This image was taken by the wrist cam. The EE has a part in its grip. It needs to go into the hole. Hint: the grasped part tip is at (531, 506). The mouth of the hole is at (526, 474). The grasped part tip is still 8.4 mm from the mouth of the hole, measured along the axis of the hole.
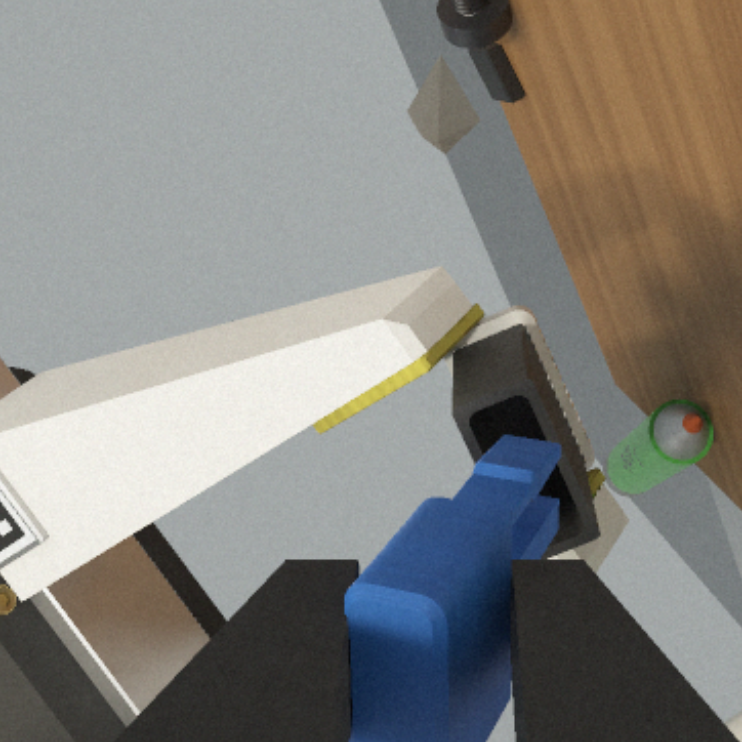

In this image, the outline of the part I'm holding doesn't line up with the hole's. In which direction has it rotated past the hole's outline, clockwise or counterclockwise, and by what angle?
Clockwise, 23°.
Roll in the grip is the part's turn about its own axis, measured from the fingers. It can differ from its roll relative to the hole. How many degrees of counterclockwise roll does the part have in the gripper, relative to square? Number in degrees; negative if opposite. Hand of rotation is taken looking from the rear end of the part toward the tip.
1
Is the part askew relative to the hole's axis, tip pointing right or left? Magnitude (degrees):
22° right
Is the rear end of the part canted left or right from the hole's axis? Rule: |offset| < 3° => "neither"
left
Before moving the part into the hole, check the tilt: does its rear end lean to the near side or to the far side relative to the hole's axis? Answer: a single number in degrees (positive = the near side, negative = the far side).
0
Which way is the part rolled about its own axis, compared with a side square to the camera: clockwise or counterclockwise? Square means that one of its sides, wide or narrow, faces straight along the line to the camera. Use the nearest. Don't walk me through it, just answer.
counterclockwise
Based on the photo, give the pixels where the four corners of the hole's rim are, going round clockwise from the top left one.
(465, 415), (524, 391), (587, 531), (528, 554)
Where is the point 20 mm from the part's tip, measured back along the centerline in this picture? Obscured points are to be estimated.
(469, 597)
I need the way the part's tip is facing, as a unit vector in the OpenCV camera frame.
[0.36, -0.23, 0.90]
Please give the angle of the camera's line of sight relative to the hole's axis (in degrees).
24
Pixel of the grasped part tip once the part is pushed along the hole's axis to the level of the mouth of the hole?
(527, 475)
